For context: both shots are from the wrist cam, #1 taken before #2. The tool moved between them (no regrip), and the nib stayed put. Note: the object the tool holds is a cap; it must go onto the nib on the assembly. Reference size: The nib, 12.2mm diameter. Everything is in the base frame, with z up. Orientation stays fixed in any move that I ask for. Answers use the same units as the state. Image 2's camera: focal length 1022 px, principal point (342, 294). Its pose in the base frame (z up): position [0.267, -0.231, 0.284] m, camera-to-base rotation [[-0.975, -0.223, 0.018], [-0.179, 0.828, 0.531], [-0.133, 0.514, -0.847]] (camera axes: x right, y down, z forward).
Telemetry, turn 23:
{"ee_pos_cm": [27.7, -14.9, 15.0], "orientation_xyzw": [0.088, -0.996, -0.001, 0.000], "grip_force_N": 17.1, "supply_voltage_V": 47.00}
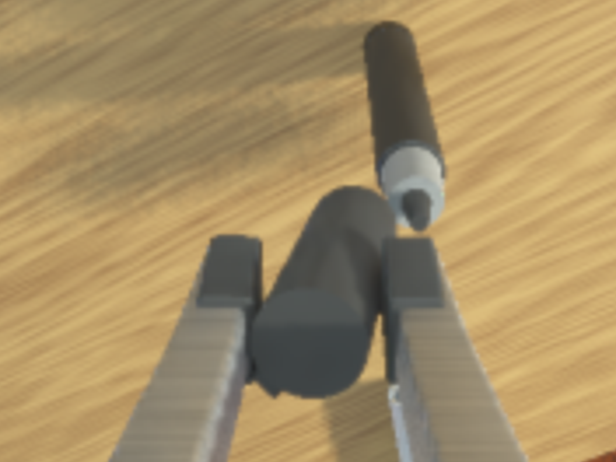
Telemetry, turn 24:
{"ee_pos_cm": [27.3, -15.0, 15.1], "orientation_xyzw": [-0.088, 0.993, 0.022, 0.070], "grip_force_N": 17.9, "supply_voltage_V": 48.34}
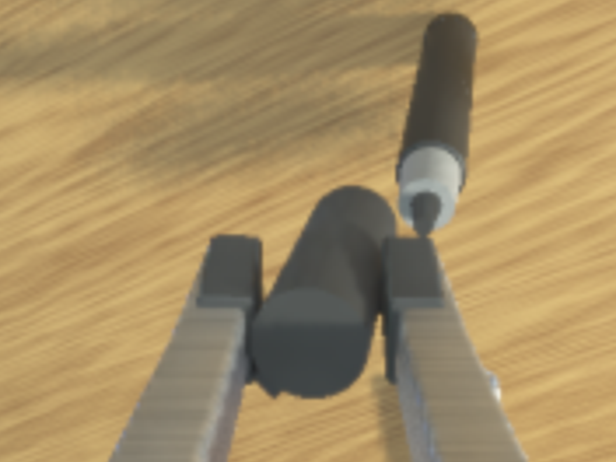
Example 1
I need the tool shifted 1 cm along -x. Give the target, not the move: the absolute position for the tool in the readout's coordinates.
[26.3, -15.0, 15.1]

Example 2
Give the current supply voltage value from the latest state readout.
48.34 V
